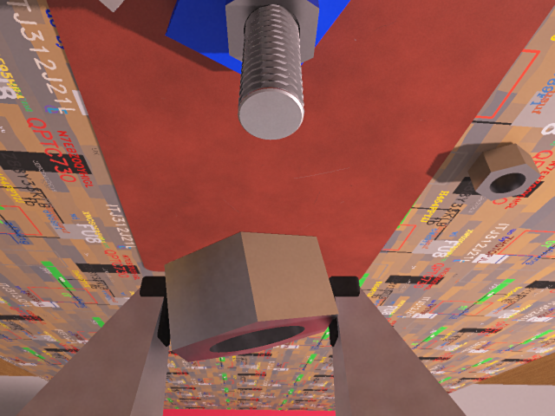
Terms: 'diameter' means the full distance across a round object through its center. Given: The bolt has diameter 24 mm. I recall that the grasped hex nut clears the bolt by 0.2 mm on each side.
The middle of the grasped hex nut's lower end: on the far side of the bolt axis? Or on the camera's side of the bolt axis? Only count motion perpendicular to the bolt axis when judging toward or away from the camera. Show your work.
Leading end at (243, 264), bolt at (270, 117)
Gap along the axis ≈ 54.6 mm
Pushed straight on, it lands at (251, 127)
Its miss has a component of 11.6 px away from the camera
Scale that way ≈ 2.15 px/mm
Offset = 11.6 / 2.15 = 5.4 mm
=> far side

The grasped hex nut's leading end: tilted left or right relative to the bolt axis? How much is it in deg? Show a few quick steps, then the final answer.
Leading end at (243, 264)
20 mm back along its center line: (257, 338)
If it were straight, that would be at (239, 337)
The difference has a component of 17.9 px right
At about 4.02 px/mm, that's 17.9 / 4.02 = 4.5 mm
Its tail end leans asin(4.5 / 20) = 13° that way, so its leading end points left
=> 13° left

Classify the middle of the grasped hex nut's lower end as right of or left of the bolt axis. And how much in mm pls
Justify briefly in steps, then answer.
Leading end at (243, 264), bolt at (270, 117)
Gap along the axis ≈ 54.6 mm
Pushed straight on, it lands at (251, 127)
Its miss has a component of 18.6 px left
Scale that way ≈ 2.82 px/mm
Offset = 18.6 / 2.82 = 6.6 mm
=> 6.6 mm left

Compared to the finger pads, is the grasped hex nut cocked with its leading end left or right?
left

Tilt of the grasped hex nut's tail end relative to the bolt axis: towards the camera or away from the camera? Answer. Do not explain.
away

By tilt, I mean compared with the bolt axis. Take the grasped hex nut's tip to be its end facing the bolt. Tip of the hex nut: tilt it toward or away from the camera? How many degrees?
Away, 7°
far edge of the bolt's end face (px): (269, 139)
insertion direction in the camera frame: [0.00, -0.81, 0.58]
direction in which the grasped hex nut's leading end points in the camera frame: [-0.21, -0.86, 0.45]
